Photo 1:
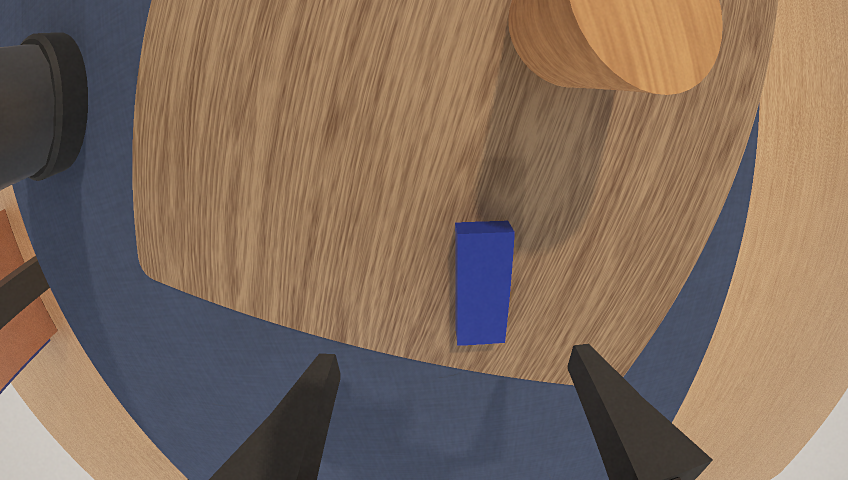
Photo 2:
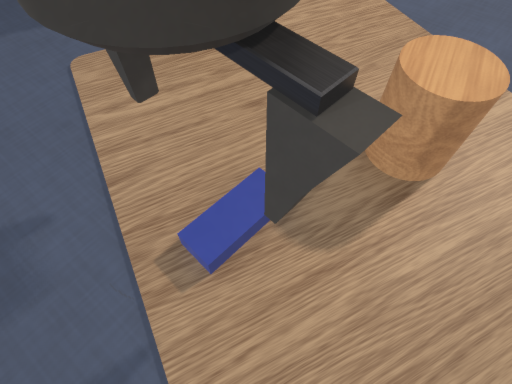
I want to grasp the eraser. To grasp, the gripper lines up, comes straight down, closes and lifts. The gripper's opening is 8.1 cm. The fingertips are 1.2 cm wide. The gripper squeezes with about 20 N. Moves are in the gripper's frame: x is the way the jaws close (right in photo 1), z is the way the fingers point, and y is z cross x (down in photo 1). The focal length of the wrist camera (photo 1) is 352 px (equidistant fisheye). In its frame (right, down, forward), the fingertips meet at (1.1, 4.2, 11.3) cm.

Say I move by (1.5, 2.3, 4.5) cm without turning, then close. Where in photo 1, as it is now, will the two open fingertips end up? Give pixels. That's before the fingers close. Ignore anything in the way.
(395, 334) and (560, 326)

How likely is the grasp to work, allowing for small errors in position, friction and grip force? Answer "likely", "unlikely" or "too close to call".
likely

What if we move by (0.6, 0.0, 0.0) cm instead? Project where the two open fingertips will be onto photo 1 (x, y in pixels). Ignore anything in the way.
(354, 365) and (585, 354)
